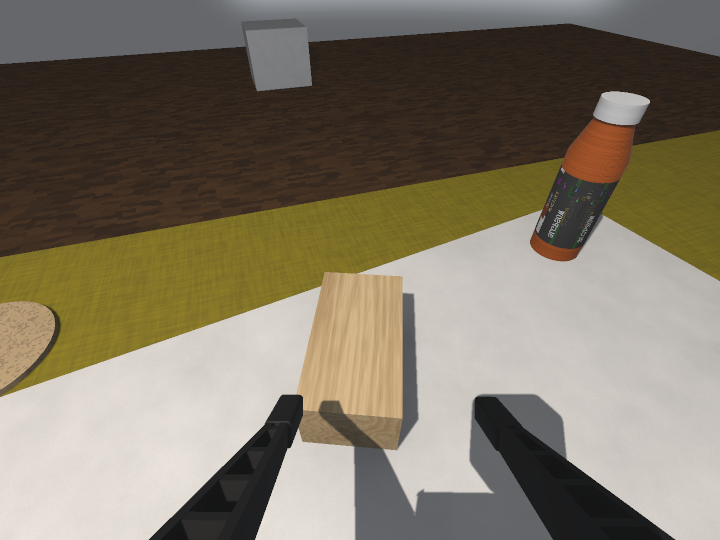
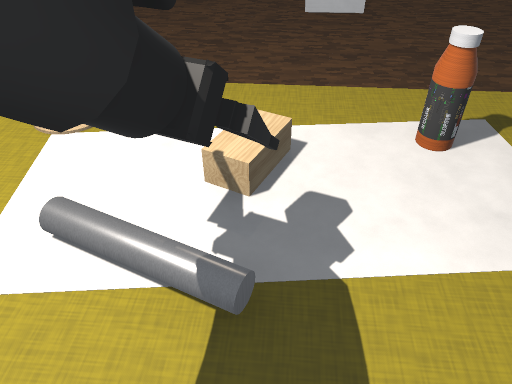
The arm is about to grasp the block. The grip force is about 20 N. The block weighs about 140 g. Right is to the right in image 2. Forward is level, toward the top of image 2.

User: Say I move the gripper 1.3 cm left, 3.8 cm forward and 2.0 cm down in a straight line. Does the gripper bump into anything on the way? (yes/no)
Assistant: no
